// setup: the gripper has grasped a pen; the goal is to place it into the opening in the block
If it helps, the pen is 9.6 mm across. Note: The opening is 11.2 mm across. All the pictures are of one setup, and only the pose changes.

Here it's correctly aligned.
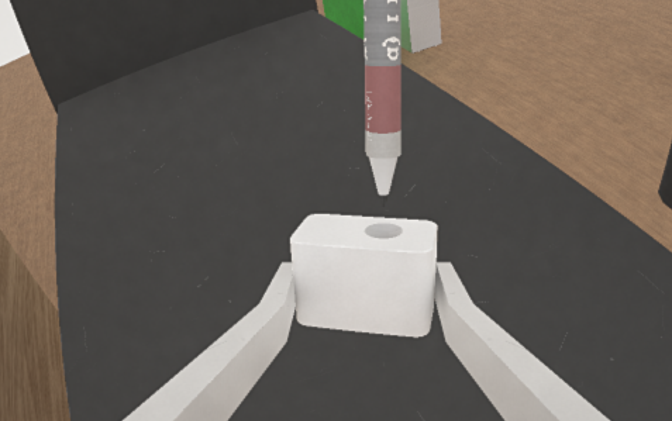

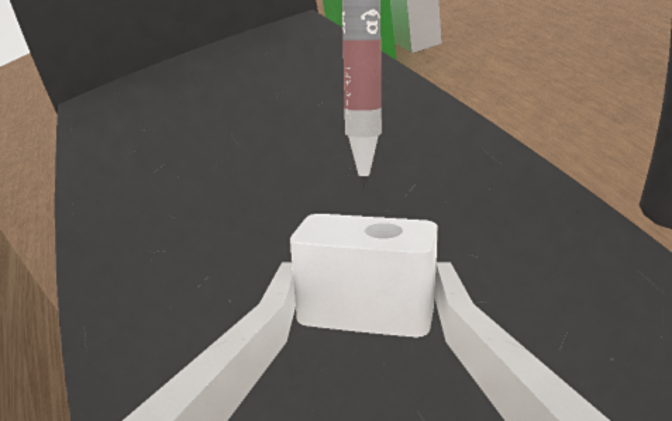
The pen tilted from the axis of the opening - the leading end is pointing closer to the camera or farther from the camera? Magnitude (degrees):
0 degrees
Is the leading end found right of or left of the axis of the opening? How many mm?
5.3 mm left
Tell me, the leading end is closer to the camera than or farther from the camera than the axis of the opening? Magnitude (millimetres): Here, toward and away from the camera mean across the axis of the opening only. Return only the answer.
4.4 mm closer
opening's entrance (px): (383, 230)
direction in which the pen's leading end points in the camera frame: [0.01, 0.94, 0.34]

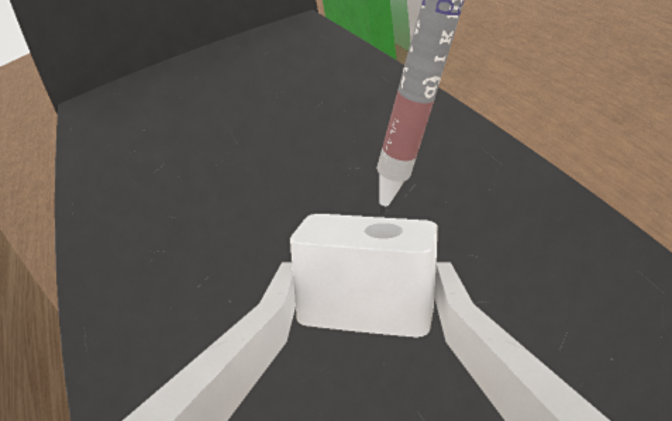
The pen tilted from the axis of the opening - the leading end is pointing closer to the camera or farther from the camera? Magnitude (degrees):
17 degrees farther
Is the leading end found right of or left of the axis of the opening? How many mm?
0.6 mm left
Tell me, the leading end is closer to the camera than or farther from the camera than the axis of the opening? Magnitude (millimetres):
5.1 mm farther
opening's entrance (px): (383, 230)
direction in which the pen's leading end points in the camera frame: [-0.21, 0.78, 0.59]

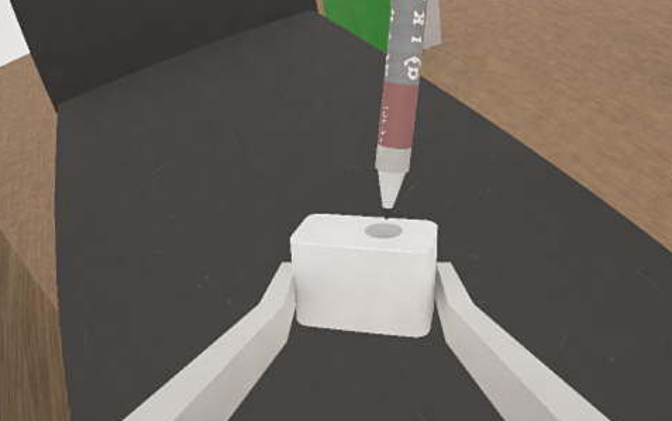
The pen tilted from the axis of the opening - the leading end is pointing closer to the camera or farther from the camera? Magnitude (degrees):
2 degrees closer
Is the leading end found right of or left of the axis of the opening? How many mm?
0.8 mm right
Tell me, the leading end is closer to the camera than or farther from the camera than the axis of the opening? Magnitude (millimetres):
2.9 mm farther
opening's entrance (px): (383, 230)
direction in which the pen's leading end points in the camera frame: [-0.09, 0.95, 0.31]

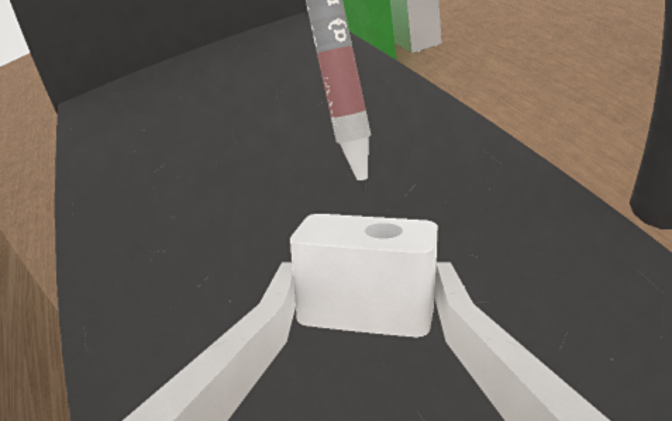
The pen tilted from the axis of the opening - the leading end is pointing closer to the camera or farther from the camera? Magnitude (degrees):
6 degrees closer
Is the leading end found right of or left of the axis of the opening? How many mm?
5.1 mm left
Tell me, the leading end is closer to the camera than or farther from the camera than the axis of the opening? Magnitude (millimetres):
2.1 mm closer
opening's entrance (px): (383, 230)
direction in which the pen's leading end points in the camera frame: [0.20, 0.95, 0.23]

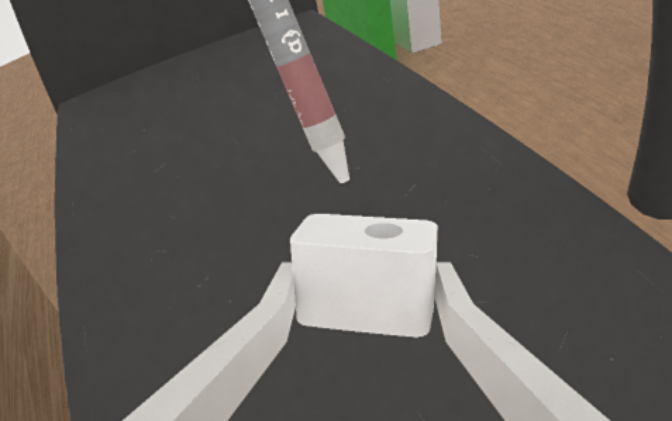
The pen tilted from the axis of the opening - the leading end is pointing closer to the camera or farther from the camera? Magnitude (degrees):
0 degrees
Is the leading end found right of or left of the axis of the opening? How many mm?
9.5 mm left
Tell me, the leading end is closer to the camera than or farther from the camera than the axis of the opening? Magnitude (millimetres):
0.5 mm closer
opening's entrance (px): (383, 230)
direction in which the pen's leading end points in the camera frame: [0.36, 0.88, 0.32]

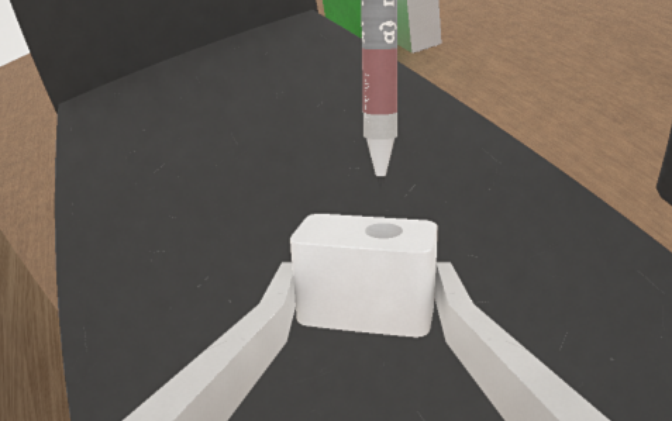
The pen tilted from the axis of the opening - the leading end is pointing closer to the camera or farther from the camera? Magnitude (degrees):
0 degrees
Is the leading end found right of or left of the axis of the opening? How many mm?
0.8 mm left
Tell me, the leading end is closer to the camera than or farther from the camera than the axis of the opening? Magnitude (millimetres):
4.7 mm farther
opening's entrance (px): (383, 230)
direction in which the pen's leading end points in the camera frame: [0.01, 0.94, 0.33]

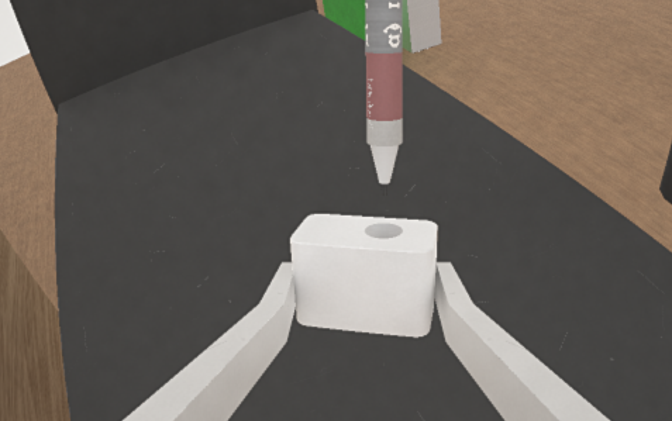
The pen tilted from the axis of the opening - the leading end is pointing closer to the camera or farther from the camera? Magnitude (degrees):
0 degrees
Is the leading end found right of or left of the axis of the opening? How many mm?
0.3 mm right
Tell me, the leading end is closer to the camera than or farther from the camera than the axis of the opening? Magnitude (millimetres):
0.2 mm closer
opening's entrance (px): (383, 230)
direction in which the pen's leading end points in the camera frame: [0.01, 0.94, 0.34]
